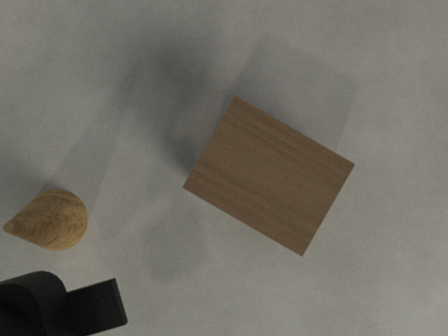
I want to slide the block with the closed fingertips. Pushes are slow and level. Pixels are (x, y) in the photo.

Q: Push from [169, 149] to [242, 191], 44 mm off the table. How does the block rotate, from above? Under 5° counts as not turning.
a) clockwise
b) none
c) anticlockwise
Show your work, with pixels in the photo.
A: In the photo, it goes mostly right.
The center of mass is at [265, 177].
The push's line passes below the center of mass.
Pushing right, below the center of mass, turns it counterclockwise.
Answer: c
